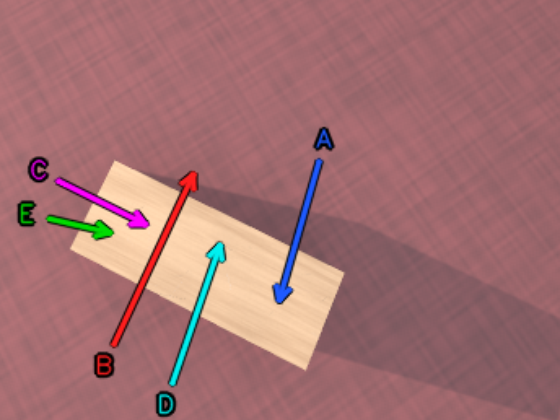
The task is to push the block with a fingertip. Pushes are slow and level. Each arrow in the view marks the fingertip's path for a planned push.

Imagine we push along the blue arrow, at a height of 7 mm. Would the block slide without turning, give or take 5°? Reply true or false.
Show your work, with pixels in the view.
The push goes from (319, 161) to (279, 300).
In the view, it goes mostly down.
The center of mass is at (206, 256).
The push's line passes right of the center of mass.
Pushing down, right of the center of mass, turns it clockwise.
Answer: false
